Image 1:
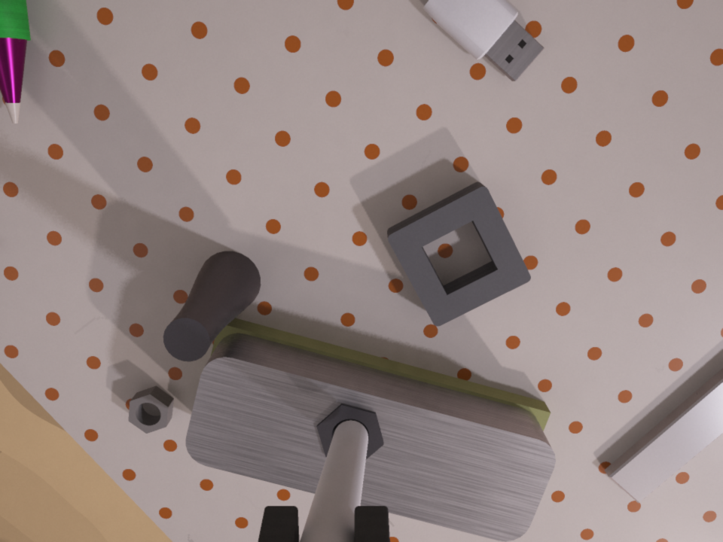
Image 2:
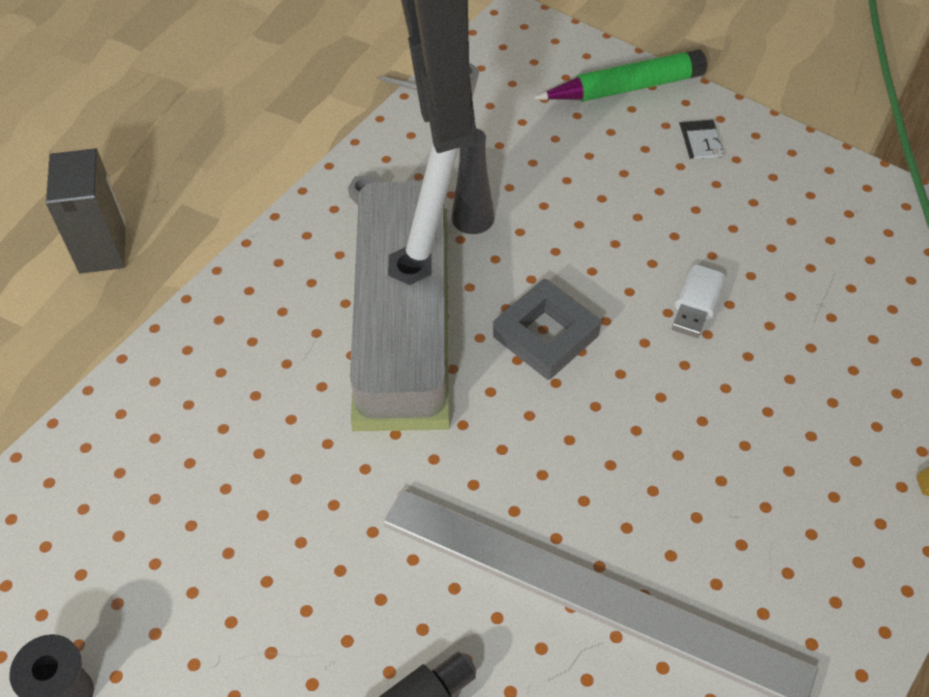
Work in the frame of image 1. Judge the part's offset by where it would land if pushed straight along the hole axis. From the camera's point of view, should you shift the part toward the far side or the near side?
The far side
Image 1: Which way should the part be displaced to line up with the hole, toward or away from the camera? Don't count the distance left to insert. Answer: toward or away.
away
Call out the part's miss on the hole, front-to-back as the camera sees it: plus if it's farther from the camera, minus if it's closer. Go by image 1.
-3.7 mm
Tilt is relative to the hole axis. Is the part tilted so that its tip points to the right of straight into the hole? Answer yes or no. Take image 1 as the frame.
yes
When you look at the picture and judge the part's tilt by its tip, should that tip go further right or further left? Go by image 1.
The tip should go further left.
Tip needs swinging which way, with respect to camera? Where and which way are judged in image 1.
Toward the camera.
